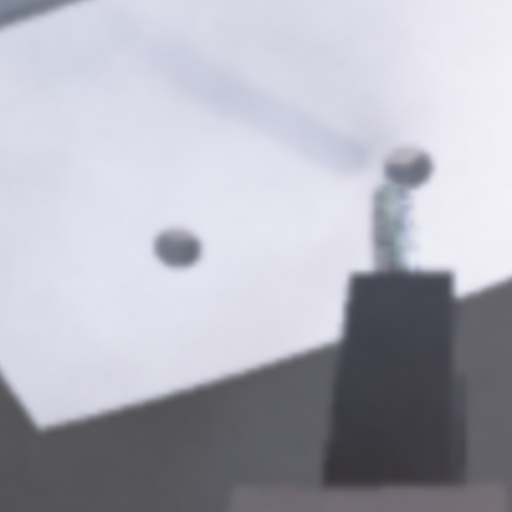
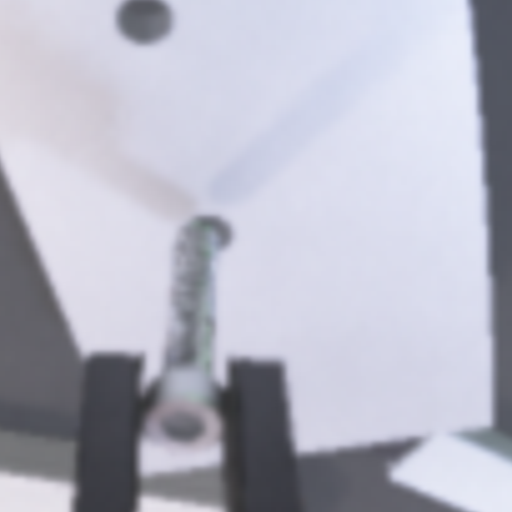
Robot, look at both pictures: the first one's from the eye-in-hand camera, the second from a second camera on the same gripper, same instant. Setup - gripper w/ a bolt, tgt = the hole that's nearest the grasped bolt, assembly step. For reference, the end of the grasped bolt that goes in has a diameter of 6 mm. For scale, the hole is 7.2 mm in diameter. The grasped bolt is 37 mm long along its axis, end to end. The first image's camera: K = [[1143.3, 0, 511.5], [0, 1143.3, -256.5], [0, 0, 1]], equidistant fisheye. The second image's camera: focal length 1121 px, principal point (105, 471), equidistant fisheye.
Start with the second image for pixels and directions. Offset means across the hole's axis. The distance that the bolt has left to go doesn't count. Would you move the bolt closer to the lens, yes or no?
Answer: No
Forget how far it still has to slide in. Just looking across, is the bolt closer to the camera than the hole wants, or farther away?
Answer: closer
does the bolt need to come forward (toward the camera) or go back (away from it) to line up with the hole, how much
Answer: back, 3.1 mm
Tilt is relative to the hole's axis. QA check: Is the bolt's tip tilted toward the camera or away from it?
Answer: The tip is tilted 7° away from the camera.
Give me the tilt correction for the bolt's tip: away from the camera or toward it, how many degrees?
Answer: Toward the camera, 7°
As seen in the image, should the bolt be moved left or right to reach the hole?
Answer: Right
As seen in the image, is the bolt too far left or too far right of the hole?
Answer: Too far left
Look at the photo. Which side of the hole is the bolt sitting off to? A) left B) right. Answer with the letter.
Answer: A
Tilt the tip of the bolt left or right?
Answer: Left
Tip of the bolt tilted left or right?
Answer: Right
